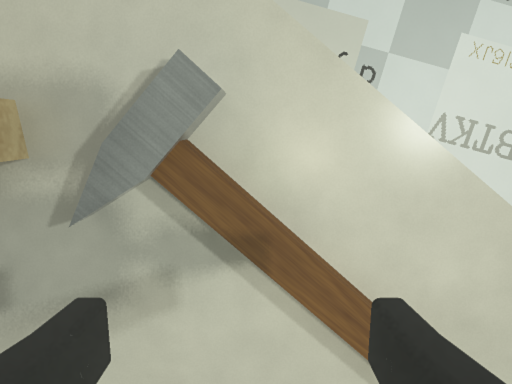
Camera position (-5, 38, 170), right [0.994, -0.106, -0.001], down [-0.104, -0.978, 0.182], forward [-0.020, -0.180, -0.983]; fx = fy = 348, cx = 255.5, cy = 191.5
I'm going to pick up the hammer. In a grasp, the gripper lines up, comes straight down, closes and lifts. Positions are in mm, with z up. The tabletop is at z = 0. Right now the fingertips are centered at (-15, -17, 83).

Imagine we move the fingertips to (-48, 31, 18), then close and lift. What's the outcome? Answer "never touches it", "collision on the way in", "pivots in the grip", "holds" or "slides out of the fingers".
holds

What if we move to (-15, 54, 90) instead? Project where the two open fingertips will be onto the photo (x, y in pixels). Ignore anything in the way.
(35, 57) and (365, 58)

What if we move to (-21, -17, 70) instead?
(106, 311) and (337, 311)

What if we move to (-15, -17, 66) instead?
(130, 302) and (353, 303)
